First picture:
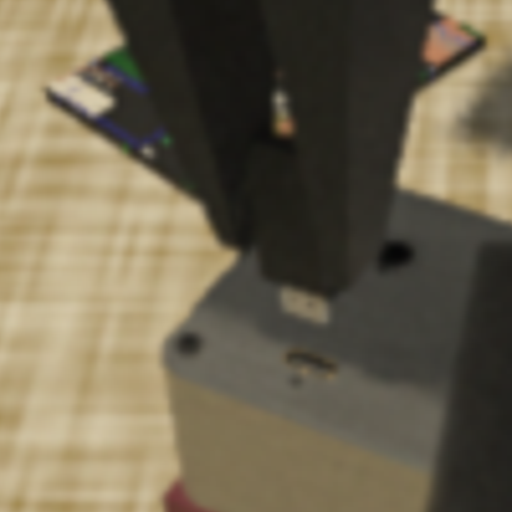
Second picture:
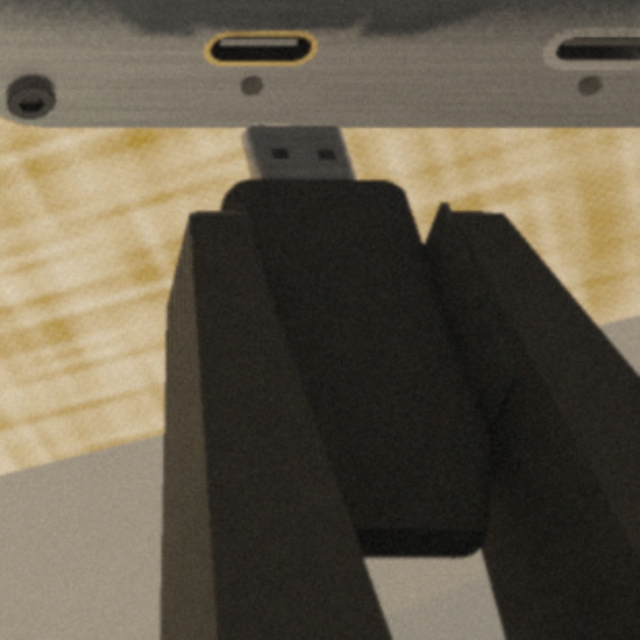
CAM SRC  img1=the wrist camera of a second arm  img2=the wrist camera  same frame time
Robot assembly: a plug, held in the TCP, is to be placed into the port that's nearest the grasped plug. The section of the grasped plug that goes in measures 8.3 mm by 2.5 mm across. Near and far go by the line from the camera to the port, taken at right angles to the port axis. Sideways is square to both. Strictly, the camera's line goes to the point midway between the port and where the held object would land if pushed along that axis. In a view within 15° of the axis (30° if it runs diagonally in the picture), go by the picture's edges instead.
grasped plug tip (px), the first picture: x=307, y=311
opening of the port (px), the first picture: x=310, y=363
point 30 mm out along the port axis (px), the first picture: x=296, y=223
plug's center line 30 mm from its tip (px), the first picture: x=287, y=169
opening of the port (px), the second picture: x=260, y=48
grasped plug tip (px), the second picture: x=291, y=133
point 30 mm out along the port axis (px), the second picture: x=349, y=329
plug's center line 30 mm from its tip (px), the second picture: x=384, y=464
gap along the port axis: 11 mm
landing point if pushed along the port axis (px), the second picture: x=262, y=43
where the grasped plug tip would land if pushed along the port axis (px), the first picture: x=312, y=360
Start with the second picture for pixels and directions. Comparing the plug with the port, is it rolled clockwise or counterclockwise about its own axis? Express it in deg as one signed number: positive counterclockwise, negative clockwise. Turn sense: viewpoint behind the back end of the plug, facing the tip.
0.0
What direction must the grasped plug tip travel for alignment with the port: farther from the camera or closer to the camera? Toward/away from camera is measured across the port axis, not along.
farther
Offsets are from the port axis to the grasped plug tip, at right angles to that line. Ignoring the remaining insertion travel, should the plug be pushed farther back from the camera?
Yes.
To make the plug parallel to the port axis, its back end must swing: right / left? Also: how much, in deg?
right, 1.4°
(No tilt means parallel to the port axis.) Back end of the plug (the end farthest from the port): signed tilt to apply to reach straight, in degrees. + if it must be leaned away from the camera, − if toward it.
-1.7°
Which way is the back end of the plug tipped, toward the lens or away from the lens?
Away from the lens
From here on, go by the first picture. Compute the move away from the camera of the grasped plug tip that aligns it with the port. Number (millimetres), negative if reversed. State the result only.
-1
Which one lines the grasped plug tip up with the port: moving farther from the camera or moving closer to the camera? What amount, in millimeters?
closer, 1 mm
